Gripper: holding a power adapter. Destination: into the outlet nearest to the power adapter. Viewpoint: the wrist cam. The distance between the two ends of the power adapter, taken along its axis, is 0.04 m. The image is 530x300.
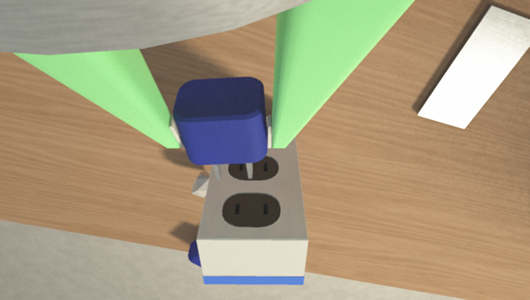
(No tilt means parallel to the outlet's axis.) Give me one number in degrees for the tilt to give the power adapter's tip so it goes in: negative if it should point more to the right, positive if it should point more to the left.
+5°

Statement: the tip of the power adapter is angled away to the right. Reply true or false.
true

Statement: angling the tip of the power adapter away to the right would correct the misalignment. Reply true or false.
false

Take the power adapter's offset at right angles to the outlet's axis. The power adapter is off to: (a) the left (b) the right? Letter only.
a

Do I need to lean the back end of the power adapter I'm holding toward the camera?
No.

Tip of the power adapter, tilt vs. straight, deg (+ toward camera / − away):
-11°
